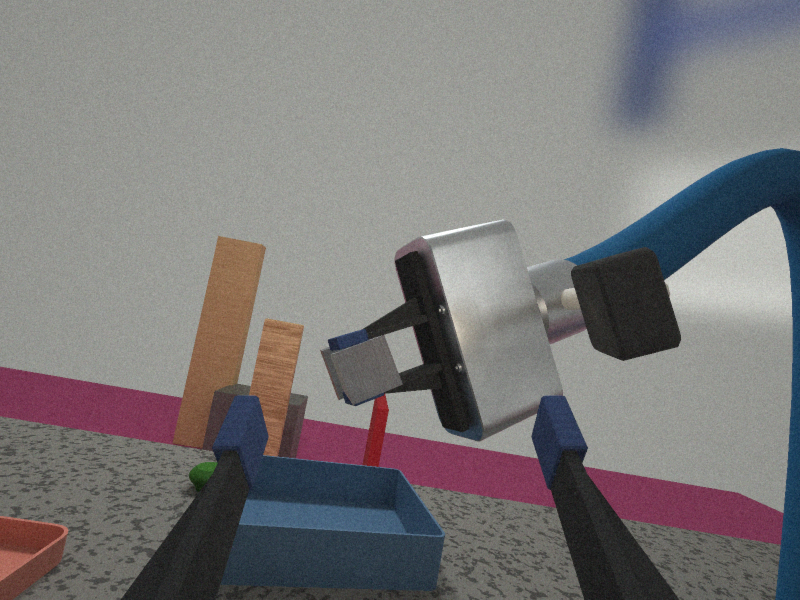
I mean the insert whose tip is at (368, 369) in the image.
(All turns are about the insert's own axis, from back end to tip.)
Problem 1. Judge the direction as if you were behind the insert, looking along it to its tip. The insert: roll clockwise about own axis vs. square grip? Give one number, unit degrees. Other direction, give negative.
4
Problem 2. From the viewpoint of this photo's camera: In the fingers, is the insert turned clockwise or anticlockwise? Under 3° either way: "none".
Anticlockwise
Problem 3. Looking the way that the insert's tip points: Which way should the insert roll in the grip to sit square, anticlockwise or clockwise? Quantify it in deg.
Anticlockwise, 4°
